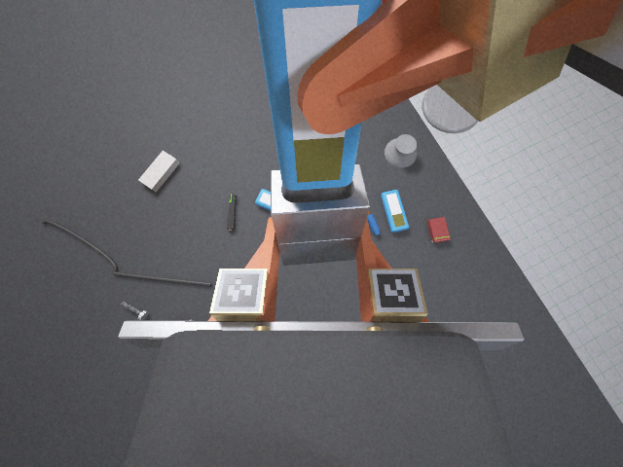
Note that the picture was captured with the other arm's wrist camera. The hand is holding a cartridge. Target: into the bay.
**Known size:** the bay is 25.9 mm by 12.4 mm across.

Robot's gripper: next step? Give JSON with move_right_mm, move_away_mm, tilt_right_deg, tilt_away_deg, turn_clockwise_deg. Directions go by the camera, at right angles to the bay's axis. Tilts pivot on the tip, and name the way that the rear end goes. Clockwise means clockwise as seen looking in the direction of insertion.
{"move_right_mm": 0.3, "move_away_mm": 0.4, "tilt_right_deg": 0, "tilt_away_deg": 0, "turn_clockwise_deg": 0}
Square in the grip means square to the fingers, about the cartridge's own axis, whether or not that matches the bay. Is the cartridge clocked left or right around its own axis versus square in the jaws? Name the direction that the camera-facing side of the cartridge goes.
Left
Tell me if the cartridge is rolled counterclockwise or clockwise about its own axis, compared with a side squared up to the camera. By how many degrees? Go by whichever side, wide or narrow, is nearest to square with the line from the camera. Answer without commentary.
Counterclockwise, 6°
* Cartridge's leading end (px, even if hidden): [316, 179]
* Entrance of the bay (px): [317, 187]
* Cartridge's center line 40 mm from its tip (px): [317, 54]
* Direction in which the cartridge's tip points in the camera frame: [0.01, 0.51, 0.86]
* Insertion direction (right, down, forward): [0.01, 0.51, 0.86]
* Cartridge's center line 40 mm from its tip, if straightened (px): [317, 54]
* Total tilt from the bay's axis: 0°
